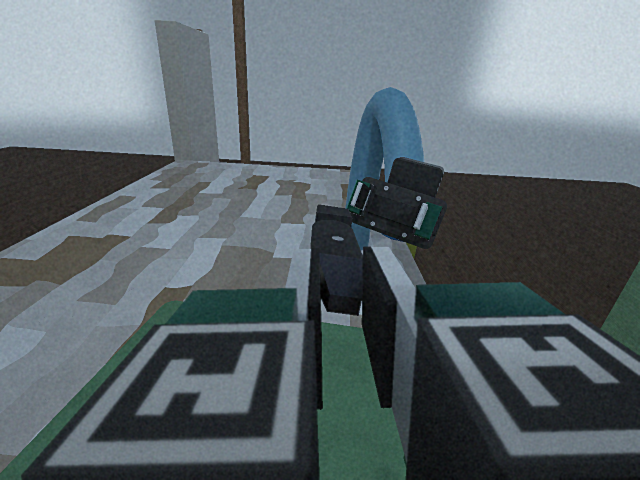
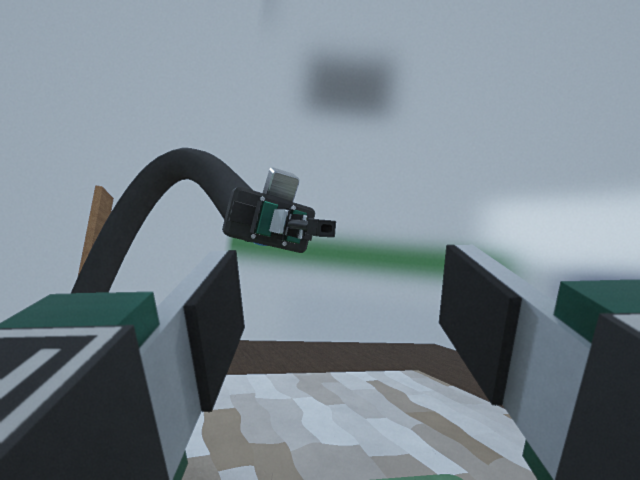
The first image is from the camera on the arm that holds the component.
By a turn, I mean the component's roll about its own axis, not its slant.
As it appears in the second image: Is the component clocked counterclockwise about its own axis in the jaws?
Yes

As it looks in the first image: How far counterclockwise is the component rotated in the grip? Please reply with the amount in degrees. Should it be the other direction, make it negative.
-10.1

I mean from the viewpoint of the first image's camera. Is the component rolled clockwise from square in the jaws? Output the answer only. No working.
Yes

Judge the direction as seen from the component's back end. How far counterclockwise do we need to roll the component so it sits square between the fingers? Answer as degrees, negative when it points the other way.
10.1
